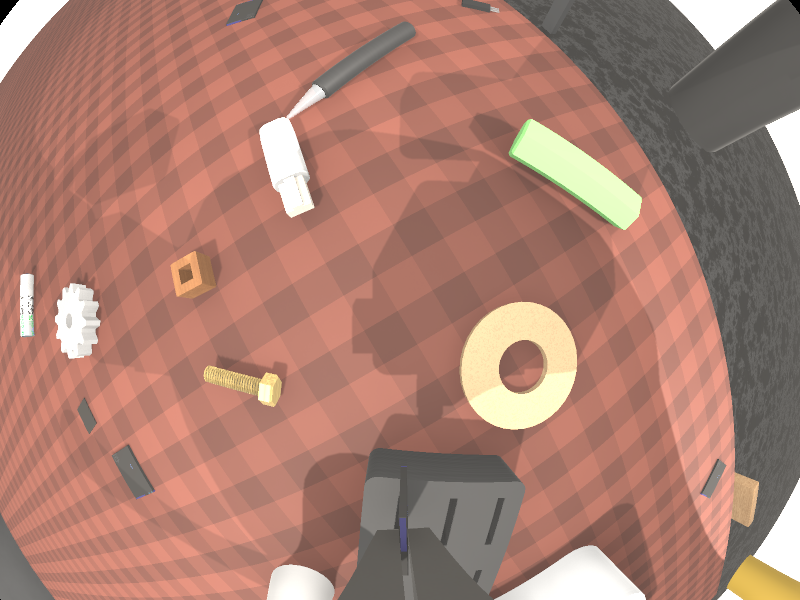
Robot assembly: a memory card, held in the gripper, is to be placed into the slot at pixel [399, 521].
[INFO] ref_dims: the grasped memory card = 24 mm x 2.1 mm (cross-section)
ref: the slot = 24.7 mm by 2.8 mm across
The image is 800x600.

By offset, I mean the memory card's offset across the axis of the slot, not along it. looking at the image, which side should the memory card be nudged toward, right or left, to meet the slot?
left

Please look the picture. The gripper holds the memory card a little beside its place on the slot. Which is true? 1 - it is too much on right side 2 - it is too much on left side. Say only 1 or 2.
1

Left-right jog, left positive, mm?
3 mm

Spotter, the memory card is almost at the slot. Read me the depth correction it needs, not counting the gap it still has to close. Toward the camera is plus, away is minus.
-14 mm

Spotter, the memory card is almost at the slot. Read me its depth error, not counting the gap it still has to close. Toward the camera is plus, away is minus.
+14 mm

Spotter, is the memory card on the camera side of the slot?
Yes

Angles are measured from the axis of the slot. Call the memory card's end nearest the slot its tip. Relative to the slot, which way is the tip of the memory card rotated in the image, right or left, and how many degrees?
Right, 3 degrees

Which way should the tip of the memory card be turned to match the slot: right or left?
Left

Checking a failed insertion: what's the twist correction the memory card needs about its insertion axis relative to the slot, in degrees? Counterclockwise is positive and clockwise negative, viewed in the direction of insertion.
-8°

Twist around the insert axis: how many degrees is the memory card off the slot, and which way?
8°, counterclockwise

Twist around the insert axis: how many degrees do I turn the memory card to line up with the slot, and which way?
8°, clockwise
